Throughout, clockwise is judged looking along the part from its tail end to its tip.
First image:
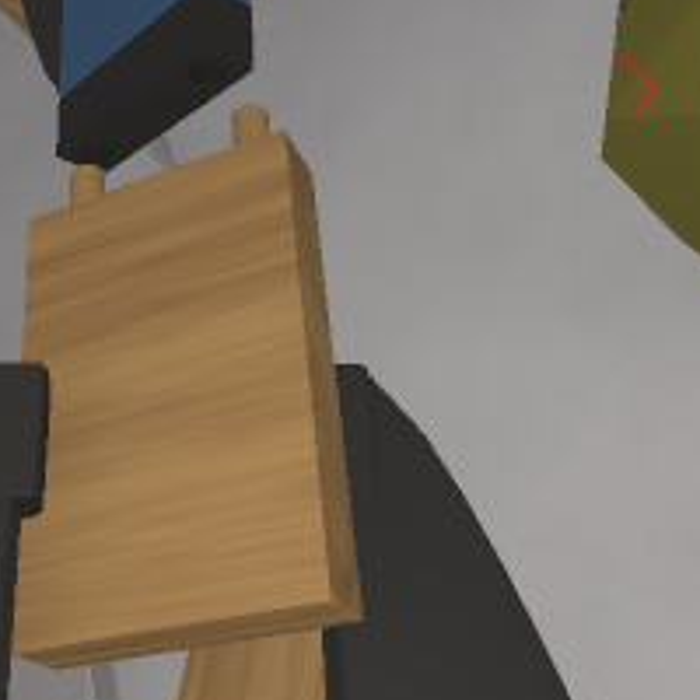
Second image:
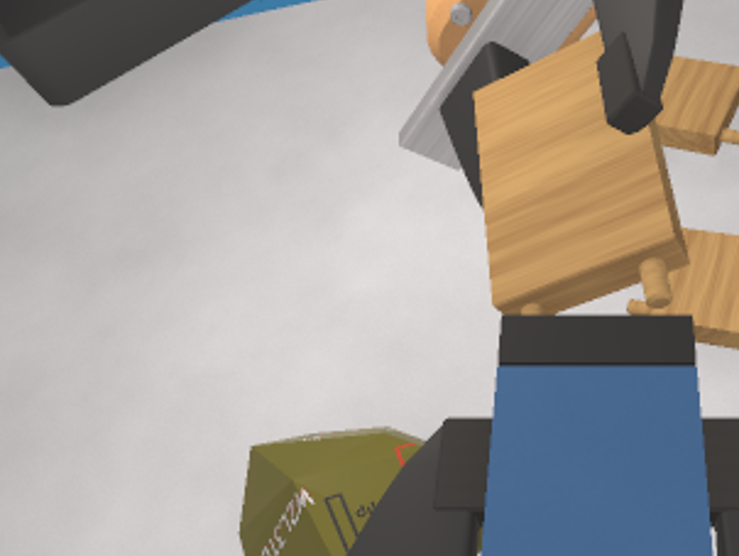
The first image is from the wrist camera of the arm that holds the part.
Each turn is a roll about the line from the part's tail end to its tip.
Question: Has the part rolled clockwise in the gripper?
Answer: no
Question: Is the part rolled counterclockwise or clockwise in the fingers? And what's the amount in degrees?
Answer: 28° counterclockwise
